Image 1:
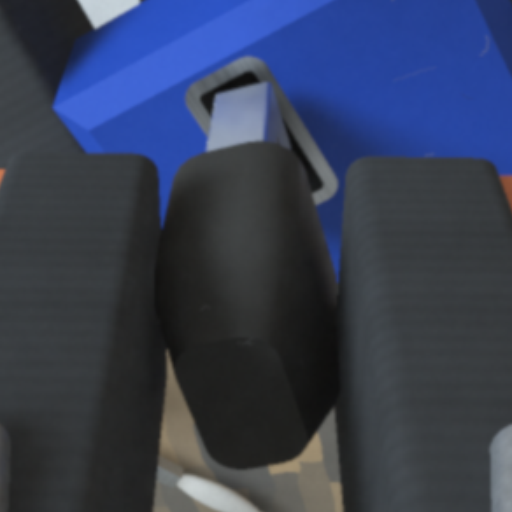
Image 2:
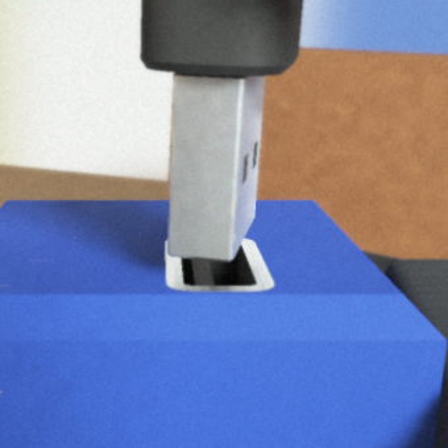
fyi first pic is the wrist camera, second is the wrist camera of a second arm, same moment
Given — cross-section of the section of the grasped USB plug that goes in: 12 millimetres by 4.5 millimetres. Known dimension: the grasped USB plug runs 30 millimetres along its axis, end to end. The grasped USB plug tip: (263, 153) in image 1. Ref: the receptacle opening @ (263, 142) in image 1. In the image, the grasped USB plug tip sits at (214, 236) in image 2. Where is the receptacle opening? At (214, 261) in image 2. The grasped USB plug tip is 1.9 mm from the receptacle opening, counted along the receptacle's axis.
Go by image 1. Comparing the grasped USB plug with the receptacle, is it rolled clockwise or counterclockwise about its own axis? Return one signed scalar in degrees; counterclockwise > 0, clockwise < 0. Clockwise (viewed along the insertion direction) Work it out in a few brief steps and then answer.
Across its tip, its midline runs from (236, 159) to (291, 147)
Matched to the receptacle, that would run from (239, 165) to (288, 141)
So it's rolled about 14° clockwise
Answer: -14

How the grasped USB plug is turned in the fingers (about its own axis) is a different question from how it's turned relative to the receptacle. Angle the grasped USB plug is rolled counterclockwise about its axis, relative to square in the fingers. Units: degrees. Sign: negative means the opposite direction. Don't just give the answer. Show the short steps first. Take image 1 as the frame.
Across its tip, its midline runs from (236, 159) to (291, 147)
Square in the fingers, that would run from (235, 152) to (292, 154)
So it's rolled about 17° counterclockwise
Answer: 17

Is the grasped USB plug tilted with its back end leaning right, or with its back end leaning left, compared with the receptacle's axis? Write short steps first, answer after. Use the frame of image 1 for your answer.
Tip at (263, 153)
30 mm back along its center line: (242, 405)
If it were straight, that would be at (267, 416)
The difference has a component of 24.9 px left
At about 17.72 px/mm, that's 24.9 / 17.72 = 1.4 mm
Its back end leans asin(1.4 / 30) = 3° that way, so its tip points right
Answer: left

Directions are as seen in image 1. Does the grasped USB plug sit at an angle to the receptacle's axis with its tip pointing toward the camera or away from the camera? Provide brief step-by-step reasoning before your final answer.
Tip at (263, 153)
30 mm back along its center line: (242, 405)
If it were straight, that would be at (267, 416)
The difference has a component of 10.7 px toward the camera
At about 12.93 px/mm, that's 10.7 / 12.93 = 0.8 mm
Its back end leans asin(0.8 / 30) = 2° that way, so its tip points away from the camera
Answer: away
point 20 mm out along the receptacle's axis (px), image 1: (265, 290)
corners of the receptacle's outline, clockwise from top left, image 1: (197, 96), (251, 67), (326, 186), (274, 211)
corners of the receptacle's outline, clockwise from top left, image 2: (179, 241), (240, 241), (258, 286), (183, 286)
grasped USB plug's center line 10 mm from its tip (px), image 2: (222, 96)
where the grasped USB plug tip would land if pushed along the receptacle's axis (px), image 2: (213, 262)
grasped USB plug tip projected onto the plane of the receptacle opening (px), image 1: (263, 141)

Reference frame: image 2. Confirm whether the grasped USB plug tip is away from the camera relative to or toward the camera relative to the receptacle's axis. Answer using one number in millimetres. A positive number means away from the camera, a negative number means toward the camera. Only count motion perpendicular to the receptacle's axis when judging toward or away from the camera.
-0.1

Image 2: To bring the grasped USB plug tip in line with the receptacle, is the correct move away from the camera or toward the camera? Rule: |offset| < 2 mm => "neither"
neither
